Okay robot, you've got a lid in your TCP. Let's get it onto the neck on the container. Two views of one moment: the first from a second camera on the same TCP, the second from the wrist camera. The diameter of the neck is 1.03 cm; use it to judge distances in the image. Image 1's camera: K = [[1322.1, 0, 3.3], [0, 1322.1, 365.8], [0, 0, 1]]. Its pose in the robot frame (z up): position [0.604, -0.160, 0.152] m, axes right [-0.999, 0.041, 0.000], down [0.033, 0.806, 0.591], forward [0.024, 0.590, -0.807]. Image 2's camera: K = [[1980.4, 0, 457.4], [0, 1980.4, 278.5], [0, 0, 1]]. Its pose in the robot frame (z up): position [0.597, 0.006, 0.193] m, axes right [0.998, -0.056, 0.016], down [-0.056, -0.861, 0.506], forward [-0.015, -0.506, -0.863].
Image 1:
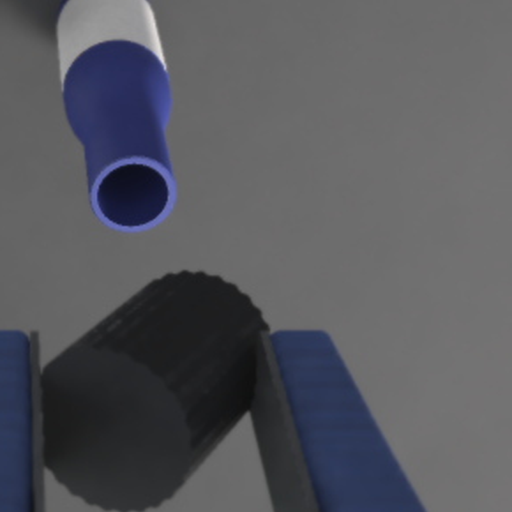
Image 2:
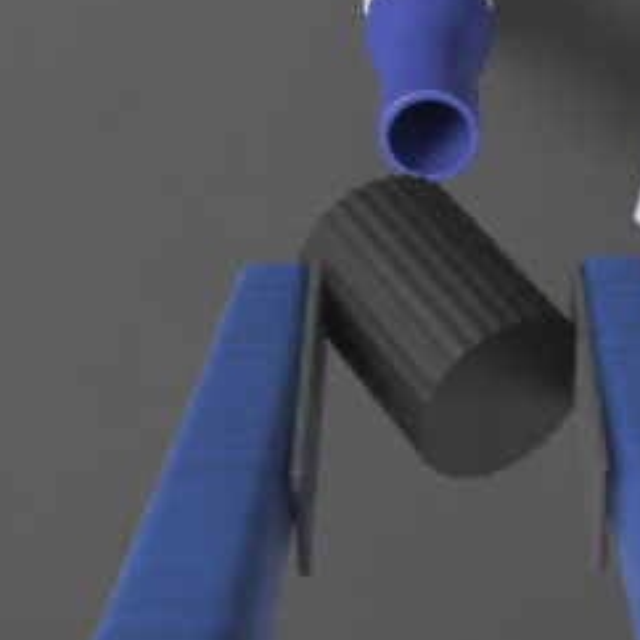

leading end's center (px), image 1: (198, 345)
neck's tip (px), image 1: (132, 195)
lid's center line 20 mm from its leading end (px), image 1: (114, 425)
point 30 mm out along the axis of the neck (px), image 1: (156, 341)
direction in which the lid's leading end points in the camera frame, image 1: [0.49, -0.37, 0.79]
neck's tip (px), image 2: (429, 137)
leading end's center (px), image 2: (376, 252)
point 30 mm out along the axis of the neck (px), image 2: (430, 289)
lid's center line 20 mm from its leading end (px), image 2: (495, 388)
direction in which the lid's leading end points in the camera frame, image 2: [-0.51, -0.56, 0.65]
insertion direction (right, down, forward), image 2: [-0.02, -0.51, 0.86]
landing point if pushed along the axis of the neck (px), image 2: (382, 117)
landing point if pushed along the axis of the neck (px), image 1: (170, 213)
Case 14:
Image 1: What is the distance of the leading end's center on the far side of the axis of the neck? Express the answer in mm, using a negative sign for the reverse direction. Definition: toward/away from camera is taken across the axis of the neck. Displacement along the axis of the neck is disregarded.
3.3
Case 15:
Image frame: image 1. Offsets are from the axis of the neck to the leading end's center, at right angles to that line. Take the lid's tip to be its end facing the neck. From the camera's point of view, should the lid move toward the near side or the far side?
Toward the near side.
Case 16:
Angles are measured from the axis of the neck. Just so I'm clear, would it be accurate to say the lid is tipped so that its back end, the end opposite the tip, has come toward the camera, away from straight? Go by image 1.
Yes
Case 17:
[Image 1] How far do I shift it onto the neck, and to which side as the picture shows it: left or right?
4.1 mm to the left
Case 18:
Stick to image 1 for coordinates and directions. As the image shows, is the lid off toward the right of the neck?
Yes
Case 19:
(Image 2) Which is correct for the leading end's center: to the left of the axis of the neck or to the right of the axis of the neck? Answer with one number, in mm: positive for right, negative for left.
-4.8
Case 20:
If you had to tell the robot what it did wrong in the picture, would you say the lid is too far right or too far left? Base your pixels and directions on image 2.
I'd say it's too far left.
